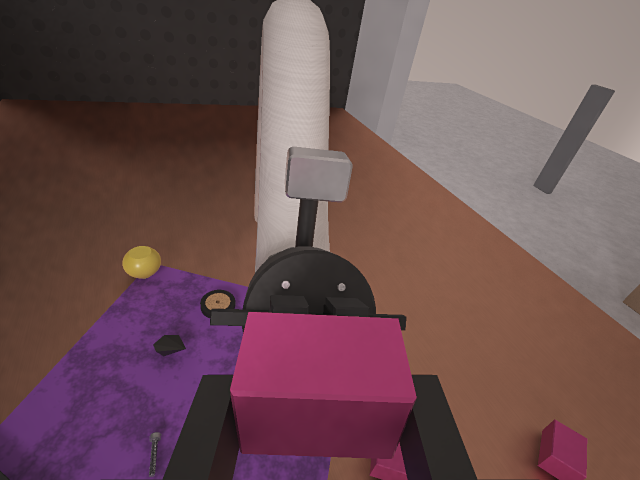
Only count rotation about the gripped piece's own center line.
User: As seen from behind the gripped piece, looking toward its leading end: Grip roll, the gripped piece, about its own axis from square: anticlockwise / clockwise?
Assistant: clockwise
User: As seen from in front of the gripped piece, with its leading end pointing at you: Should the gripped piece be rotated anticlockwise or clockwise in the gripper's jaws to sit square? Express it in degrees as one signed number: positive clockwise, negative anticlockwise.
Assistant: +3
